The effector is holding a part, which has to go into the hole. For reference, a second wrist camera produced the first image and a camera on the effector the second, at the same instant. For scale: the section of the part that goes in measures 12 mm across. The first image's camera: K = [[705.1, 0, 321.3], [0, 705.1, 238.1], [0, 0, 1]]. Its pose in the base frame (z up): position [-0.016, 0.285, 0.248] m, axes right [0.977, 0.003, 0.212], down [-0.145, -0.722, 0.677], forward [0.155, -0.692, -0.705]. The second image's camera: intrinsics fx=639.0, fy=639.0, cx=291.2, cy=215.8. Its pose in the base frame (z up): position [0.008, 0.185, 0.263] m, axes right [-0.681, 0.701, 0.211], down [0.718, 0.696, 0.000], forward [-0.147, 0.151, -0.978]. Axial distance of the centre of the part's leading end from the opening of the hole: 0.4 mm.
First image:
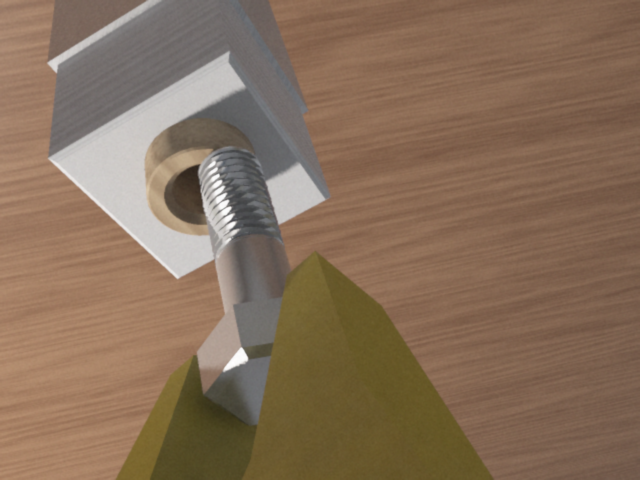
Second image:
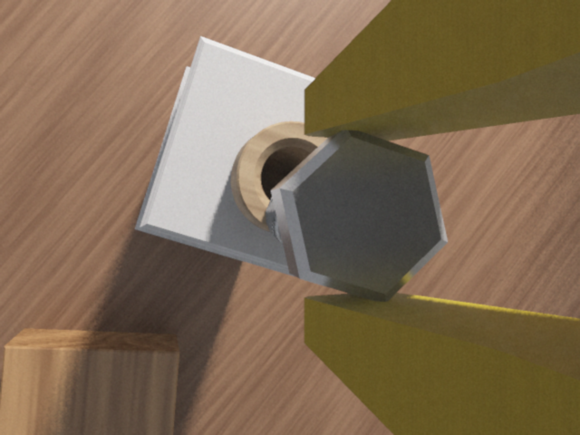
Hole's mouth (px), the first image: (205, 194)
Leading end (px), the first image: (229, 170)
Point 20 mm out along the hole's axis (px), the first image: (216, 269)
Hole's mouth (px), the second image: (293, 177)
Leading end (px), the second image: (295, 215)
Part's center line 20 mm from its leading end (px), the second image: (317, 215)
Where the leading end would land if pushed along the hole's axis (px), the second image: (295, 215)
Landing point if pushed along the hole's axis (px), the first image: (229, 169)
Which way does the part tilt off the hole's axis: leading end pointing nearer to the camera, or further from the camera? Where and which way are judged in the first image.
Nearer
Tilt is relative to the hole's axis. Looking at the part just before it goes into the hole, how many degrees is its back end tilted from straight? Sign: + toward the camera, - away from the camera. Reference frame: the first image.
-1.8°
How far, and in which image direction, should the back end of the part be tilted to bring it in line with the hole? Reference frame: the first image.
1.7° to the left
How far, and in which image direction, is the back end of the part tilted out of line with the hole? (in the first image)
1.7° to the right
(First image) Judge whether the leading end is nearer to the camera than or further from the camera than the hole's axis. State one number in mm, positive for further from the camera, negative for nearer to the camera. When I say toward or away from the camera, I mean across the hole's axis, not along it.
-5.1
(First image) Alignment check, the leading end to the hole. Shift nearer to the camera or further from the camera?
Further
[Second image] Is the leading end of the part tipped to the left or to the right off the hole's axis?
Right
